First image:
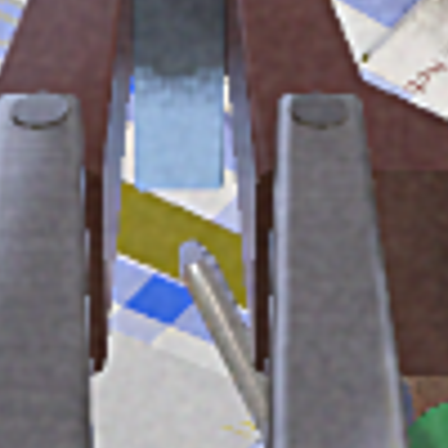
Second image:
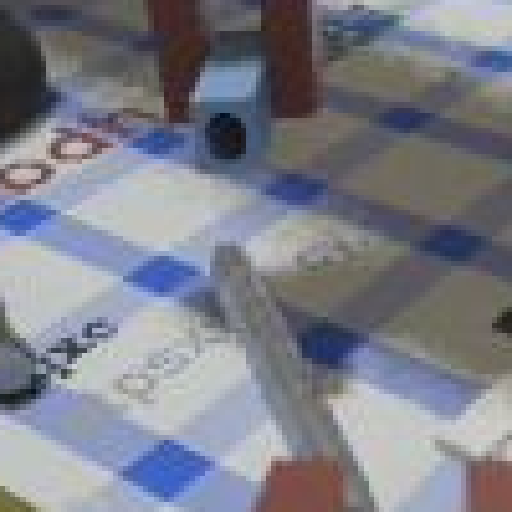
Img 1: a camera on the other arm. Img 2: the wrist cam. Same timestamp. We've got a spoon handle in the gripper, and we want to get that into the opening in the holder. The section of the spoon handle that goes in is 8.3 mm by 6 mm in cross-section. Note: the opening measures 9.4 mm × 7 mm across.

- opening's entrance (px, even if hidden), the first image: (179, 152)
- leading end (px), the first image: (190, 252)
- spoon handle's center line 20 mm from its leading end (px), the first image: (230, 335)
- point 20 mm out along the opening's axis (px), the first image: (179, 258)
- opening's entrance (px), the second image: (225, 137)
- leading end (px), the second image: (223, 255)
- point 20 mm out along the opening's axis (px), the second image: (211, 184)
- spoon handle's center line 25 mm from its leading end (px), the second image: (259, 329)
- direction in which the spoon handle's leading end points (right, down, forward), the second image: [-0.33, -0.50, 0.80]
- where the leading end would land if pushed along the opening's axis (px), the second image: (242, 182)
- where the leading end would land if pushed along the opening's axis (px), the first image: (191, 109)

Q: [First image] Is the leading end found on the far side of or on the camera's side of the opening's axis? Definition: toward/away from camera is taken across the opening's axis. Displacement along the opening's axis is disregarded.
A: far side

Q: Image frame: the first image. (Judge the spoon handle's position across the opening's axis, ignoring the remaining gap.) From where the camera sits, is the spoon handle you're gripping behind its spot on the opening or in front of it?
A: Behind

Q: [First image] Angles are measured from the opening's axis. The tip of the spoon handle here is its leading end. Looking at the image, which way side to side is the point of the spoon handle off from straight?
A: Left

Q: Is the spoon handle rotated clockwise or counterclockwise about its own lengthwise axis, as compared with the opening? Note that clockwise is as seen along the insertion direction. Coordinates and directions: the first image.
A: clockwise
